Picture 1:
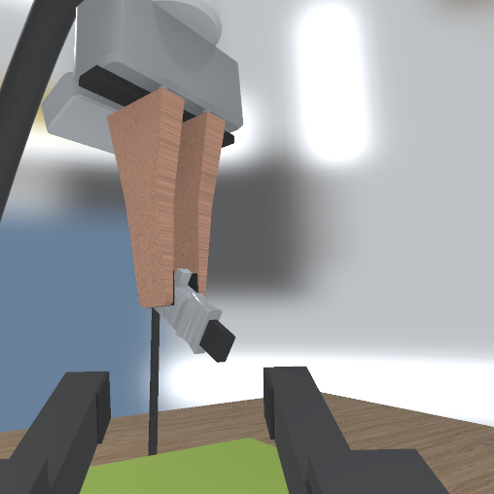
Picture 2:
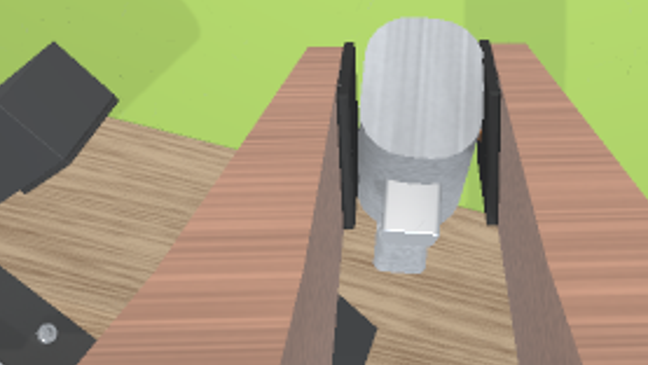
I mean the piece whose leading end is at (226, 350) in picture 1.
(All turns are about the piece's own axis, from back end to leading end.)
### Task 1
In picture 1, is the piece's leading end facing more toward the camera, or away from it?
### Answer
toward

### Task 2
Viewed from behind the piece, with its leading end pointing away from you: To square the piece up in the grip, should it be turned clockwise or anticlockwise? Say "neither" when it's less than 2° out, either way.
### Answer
anticlockwise

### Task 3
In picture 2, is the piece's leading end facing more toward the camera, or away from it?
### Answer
away
